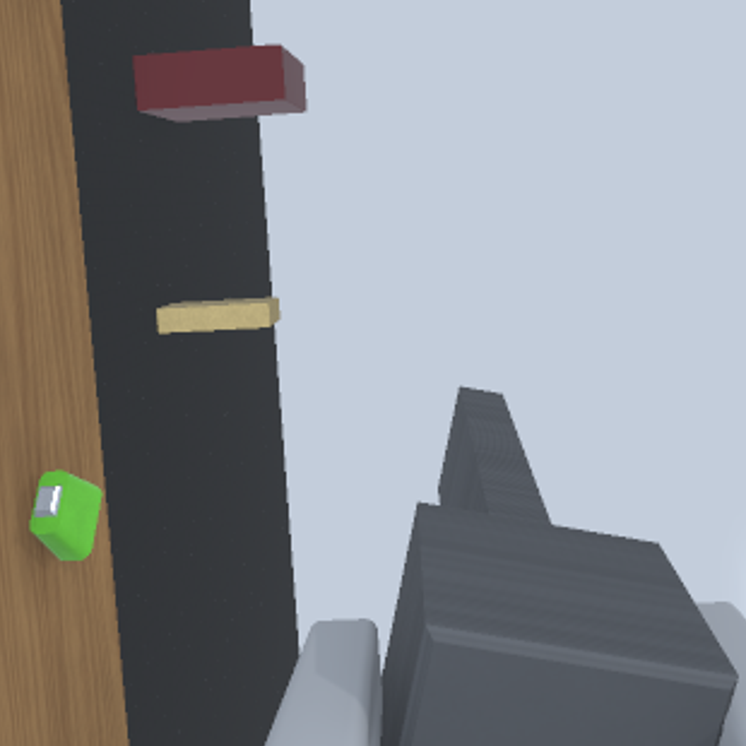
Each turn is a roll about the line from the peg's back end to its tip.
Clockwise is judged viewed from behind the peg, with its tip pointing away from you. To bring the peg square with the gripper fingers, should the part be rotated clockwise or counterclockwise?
Counterclockwise

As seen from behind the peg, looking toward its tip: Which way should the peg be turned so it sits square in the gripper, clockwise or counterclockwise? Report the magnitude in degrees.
Counterclockwise, 15°

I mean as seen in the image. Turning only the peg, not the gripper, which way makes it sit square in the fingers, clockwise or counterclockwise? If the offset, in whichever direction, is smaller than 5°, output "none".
Counterclockwise
